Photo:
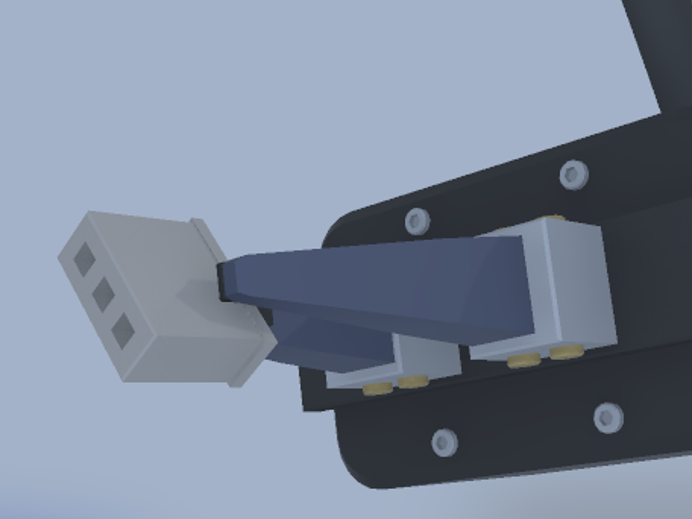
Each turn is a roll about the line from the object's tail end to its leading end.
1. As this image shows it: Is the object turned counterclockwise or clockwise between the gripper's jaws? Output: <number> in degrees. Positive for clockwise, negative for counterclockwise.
-32
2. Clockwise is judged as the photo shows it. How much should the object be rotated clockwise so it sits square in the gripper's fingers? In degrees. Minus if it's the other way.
32
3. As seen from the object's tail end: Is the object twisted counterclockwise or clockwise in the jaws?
Clockwise
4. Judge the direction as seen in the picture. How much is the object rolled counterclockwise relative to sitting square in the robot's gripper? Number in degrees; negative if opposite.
32
